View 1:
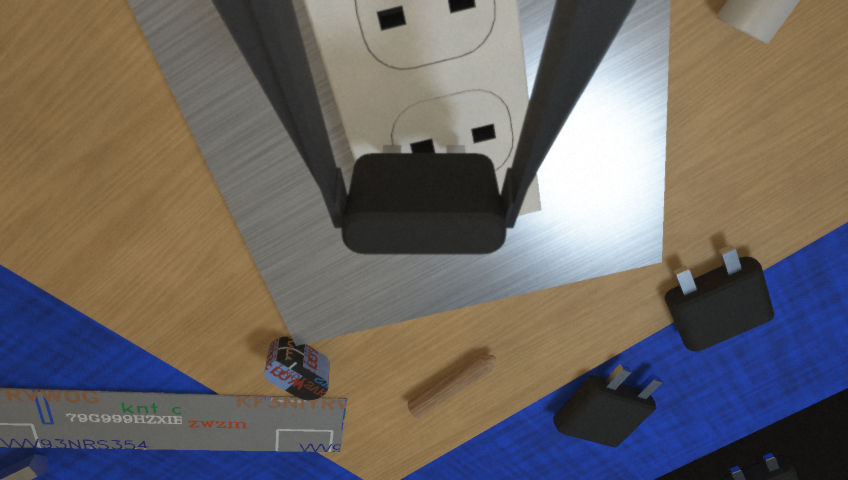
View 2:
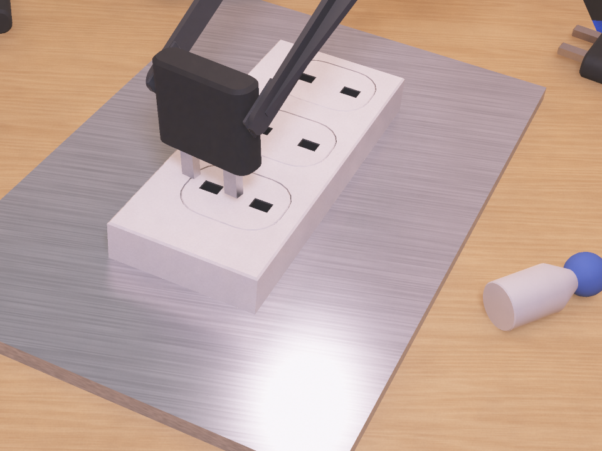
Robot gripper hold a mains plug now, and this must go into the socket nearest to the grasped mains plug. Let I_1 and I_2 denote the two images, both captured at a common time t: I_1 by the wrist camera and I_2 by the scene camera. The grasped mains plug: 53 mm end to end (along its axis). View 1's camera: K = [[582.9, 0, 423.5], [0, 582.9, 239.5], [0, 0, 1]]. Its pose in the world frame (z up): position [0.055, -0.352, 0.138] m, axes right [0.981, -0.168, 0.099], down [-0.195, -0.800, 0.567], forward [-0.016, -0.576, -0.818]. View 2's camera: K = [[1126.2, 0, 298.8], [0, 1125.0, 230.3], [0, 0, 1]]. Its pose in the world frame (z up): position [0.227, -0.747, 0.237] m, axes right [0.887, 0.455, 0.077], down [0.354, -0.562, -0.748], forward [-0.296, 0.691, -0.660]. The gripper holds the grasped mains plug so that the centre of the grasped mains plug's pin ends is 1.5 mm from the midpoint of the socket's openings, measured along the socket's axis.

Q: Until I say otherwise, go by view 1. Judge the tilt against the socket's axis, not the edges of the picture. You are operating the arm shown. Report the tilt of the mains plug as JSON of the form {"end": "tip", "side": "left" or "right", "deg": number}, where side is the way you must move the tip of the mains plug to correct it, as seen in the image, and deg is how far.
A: {"end": "tip", "side": "left", "deg": 5.7}
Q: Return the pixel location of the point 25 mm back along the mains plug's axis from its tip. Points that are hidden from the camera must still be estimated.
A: (423, 185)
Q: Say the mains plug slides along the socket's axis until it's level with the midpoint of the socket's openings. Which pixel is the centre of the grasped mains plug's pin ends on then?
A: (423, 147)
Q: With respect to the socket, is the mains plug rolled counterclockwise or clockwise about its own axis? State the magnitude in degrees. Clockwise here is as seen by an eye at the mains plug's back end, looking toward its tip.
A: 12.1° clockwise
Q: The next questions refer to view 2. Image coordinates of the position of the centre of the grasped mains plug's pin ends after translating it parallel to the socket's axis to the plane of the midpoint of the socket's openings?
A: (212, 187)
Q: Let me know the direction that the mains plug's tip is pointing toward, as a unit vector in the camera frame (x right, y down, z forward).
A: [0.01, 0.78, 0.62]
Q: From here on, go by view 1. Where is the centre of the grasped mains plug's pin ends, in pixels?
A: (423, 149)
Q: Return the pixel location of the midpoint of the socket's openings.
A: (453, 141)
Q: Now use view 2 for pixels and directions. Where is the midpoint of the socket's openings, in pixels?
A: (236, 196)
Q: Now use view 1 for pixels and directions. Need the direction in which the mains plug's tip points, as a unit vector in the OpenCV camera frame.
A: [0.00, -0.58, 0.82]
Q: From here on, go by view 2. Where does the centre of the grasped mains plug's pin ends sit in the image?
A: (212, 184)
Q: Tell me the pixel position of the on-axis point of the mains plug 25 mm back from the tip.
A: (208, 131)
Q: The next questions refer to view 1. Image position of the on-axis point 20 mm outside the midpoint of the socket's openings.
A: (461, 167)
